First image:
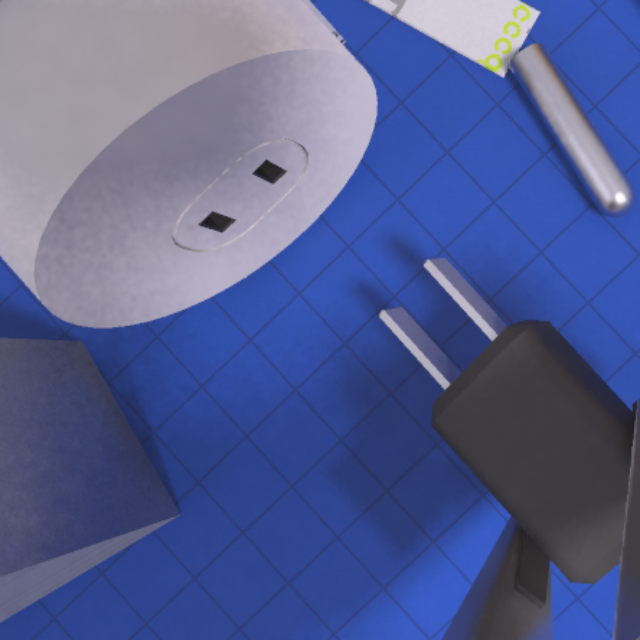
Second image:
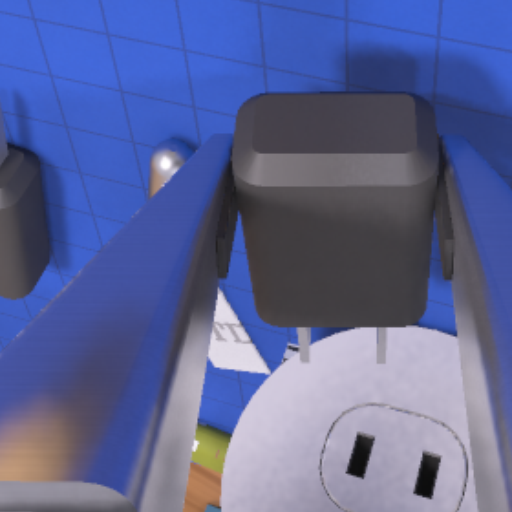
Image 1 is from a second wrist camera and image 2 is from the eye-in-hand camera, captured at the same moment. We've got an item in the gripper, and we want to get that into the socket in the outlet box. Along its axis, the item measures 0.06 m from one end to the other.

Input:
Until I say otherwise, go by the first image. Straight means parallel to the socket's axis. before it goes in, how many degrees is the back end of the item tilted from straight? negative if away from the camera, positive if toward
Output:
+2.3°
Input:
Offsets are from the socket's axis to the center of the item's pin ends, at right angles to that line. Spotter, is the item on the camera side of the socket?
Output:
No
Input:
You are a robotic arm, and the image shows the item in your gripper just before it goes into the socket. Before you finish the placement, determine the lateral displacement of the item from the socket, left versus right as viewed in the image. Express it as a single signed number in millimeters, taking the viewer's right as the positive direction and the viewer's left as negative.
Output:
+11.1 mm
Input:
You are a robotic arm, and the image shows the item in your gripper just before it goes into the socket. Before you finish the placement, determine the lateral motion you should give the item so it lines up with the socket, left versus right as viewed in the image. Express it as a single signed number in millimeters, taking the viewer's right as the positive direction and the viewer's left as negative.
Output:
-11.1 mm
